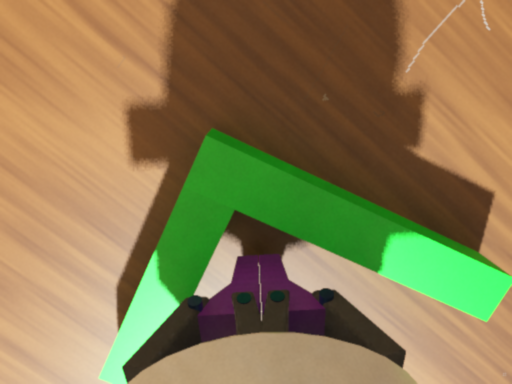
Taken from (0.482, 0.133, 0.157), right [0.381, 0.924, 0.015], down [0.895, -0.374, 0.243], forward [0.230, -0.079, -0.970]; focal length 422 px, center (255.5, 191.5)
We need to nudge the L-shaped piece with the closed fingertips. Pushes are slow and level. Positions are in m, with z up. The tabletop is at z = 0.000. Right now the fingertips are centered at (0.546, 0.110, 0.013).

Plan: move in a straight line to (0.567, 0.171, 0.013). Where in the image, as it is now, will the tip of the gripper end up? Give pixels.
(432, 266)

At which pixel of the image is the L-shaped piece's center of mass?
(274, 247)

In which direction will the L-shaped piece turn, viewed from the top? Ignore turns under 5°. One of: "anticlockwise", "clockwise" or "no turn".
anticlockwise

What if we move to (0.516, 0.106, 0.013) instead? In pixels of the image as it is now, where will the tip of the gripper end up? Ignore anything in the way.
(215, 207)
